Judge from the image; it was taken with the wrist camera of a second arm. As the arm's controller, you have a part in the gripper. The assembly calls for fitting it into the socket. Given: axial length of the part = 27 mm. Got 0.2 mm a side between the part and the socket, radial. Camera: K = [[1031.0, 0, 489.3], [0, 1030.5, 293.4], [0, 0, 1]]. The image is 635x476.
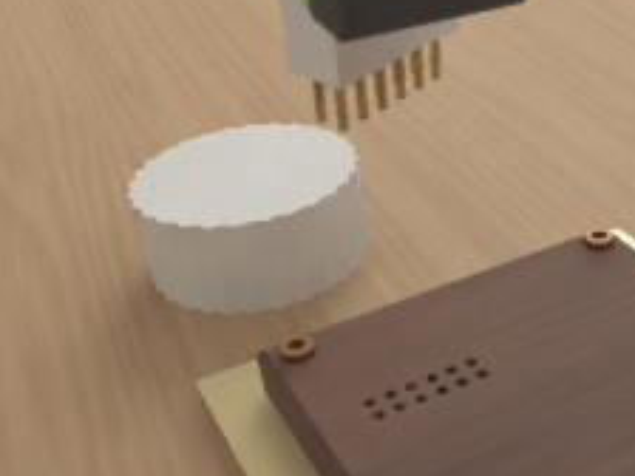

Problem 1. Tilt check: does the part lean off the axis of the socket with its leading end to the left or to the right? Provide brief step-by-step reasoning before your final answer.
Leading end at (381, 98)
10 mm back along its center line: (375, 21)
If it were straight, that would be at (370, 20)
The difference has a component of 4.2 px to the right
At about 8.42 px/mm, that's 4.2 / 8.42 = 0.5 mm
Its back end leans asin(0.5 / 10) = 3° that way, so its leading end points to the left
Answer: left
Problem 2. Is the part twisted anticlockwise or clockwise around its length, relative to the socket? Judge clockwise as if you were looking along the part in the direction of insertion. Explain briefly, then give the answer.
Across its leading end, its midline runs from (366, 93) to (396, 103)
Matched to the socket, that would run from (373, 91) to (389, 106)
So it's rolled about 24° anticlockwise
Answer: anticlockwise
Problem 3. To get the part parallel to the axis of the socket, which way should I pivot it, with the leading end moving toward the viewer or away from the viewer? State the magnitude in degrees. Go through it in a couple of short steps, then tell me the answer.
If it were straight, the part would be seen about 68° from end-on
It's seen about 65° from end-on
Its back end leans 68 - 65 = 3° toward the viewer, so its leading end points away from the viewer
Answer: toward, 3°
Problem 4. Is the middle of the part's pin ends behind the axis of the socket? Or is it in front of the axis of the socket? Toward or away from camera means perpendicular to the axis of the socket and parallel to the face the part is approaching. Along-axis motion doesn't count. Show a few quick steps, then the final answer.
Leading end at (381, 98), socket at (426, 388)
Gap along the axis ≈ 47.7 mm
Pushed straight in, it lands at (420, 396)
Its miss has a component of 7.4 px toward the viewer
Scale that way ≈ 4.13 px/mm
Offset = 7.4 / 4.13 = 1.8 mm
Answer: in front
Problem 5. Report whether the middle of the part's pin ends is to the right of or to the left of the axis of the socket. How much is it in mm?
left, 1.1 mm
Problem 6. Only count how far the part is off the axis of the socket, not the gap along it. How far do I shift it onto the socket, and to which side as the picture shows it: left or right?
1.1 mm to the right
